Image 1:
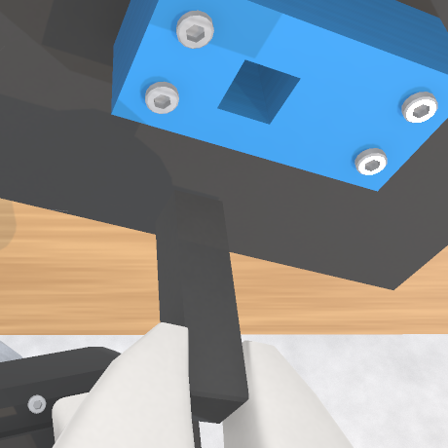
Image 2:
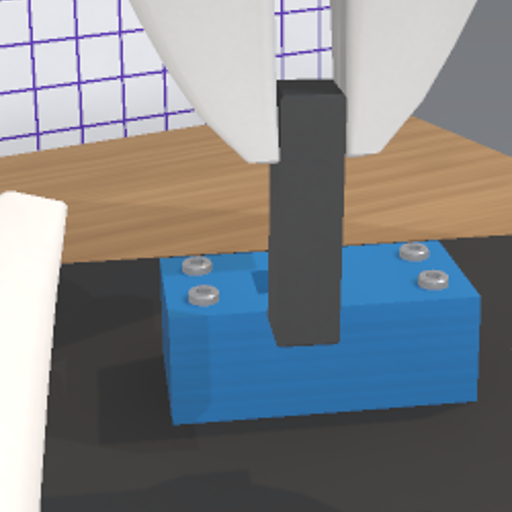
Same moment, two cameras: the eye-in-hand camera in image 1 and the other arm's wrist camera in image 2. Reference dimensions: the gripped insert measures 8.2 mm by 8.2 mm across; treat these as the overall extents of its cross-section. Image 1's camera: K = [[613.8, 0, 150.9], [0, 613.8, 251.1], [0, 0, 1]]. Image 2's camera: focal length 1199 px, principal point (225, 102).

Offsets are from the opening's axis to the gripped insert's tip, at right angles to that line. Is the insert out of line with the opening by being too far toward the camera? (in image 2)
Yes
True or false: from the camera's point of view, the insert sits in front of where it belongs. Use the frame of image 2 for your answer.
True
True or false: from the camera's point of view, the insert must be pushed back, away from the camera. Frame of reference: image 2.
True
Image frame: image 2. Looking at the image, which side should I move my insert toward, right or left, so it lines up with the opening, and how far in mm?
Left, 2.9 mm
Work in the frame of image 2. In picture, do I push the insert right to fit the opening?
No
